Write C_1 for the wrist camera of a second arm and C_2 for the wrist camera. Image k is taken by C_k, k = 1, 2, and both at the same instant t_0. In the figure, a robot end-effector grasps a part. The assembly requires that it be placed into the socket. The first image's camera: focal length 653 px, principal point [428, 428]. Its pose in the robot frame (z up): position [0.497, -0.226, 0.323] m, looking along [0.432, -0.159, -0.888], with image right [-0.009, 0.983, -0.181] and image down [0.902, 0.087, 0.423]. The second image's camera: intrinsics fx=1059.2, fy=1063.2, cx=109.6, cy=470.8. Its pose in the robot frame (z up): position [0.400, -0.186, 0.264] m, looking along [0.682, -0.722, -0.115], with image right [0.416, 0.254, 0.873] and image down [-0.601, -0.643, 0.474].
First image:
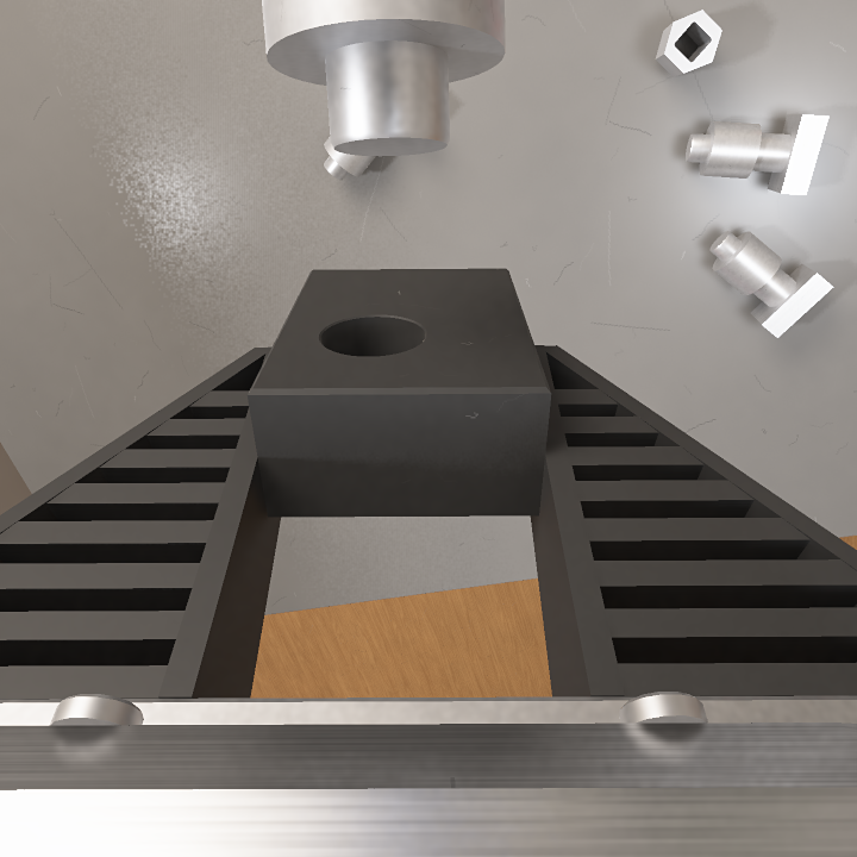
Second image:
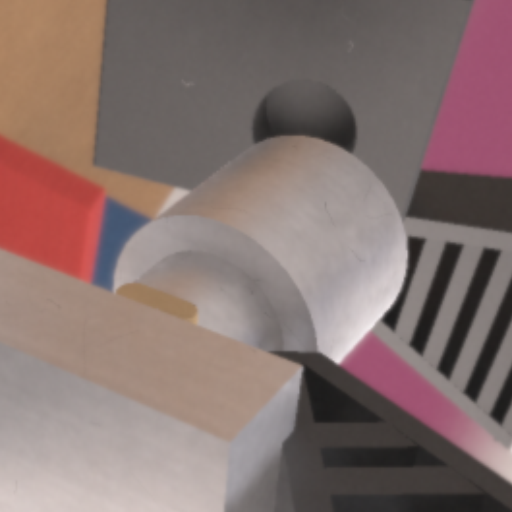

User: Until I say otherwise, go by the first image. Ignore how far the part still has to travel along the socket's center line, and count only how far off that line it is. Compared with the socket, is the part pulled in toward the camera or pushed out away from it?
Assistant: Pulled in
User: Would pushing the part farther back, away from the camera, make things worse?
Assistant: No
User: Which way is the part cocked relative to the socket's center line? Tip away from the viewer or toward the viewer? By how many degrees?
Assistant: 16 degrees toward
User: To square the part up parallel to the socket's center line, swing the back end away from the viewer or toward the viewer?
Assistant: Toward
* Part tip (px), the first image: [390, 147]
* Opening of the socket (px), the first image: [373, 334]
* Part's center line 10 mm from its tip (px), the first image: [385, 25]
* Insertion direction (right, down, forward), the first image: [0.01, 0.86, 0.51]
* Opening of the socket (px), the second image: [303, 132]
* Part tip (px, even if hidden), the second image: [339, 210]
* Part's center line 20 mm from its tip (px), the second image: [239, 300]
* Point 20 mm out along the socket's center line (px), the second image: [263, 212]
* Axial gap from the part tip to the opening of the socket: 22 mm
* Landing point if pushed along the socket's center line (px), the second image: [373, 122]
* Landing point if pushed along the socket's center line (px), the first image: [398, 361]
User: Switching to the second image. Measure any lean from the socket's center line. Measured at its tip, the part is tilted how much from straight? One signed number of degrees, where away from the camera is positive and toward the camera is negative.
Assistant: -4°
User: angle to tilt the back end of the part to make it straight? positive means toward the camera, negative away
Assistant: +4°
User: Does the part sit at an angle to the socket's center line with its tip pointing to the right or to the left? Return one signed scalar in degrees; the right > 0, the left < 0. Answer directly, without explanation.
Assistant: +15
